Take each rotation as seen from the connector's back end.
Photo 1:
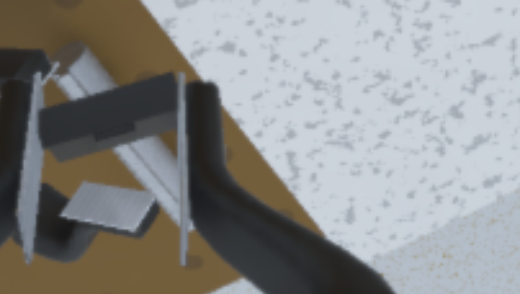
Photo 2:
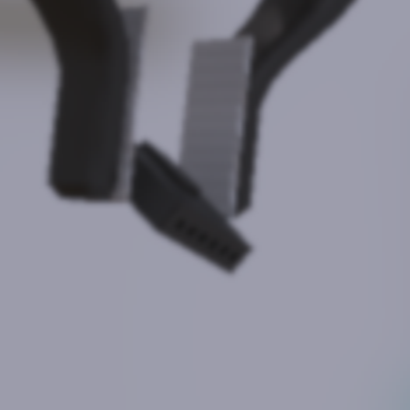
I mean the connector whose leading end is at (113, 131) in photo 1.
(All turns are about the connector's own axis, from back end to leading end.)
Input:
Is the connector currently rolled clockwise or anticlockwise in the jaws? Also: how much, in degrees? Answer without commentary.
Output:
Anticlockwise, 17 deg
